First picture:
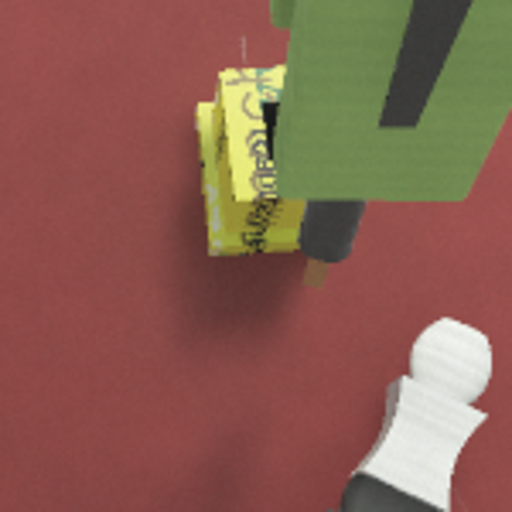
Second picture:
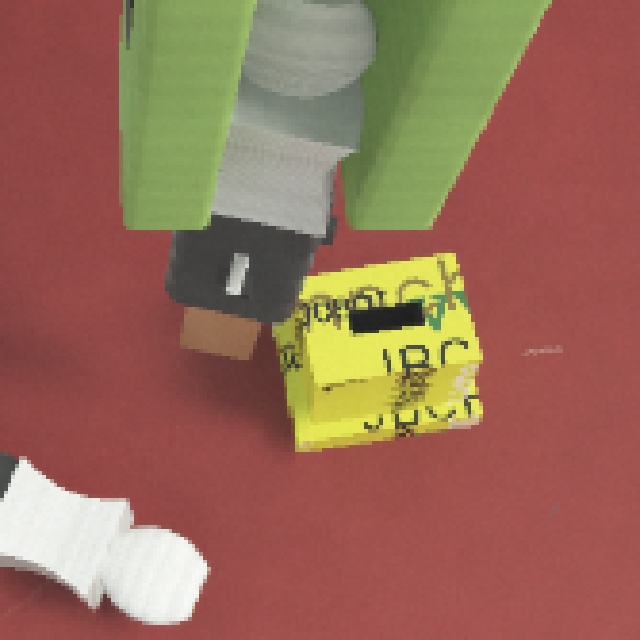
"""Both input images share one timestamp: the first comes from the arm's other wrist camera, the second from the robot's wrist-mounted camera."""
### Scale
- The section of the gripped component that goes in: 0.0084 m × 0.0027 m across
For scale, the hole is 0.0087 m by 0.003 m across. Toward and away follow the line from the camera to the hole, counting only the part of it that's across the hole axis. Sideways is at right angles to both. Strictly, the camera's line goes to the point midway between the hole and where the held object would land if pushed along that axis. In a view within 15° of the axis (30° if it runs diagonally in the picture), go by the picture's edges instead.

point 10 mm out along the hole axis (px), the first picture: (286, 103)
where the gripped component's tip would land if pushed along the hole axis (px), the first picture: (310, 272)
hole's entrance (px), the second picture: (385, 318)
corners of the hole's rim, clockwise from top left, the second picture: (347, 312), (419, 301), (424, 323), (352, 335)
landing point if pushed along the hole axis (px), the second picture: (217, 362)
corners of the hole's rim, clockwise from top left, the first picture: (262, 103), (282, 102), (290, 159), (269, 160)
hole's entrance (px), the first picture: (276, 131)
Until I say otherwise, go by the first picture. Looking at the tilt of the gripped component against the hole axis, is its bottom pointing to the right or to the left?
right
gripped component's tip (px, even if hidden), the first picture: (318, 259)
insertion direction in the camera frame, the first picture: [-0.05, 0.31, 0.95]
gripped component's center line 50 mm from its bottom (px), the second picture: (280, 108)
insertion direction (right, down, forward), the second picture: [0.14, 0.39, 0.91]
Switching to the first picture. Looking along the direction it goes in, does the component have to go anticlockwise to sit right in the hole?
Yes
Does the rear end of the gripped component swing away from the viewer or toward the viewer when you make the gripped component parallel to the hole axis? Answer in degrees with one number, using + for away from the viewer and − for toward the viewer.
-6
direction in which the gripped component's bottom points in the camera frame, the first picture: [0.00, 0.44, 0.90]
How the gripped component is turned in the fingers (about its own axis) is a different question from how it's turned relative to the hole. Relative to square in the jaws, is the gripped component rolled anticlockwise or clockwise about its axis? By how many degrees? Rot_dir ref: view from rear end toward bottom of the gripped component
clockwise, 14°
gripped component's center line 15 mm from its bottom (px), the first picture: (332, 209)
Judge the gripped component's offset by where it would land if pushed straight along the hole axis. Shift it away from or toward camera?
Away
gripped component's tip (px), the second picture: (215, 343)
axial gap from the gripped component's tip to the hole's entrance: 7 mm
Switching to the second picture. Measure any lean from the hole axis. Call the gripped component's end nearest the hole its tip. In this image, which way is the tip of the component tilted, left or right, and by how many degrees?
Left, 8 degrees
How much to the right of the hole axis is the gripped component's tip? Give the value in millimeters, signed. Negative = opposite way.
-20
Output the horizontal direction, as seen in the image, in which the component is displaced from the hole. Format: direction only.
left
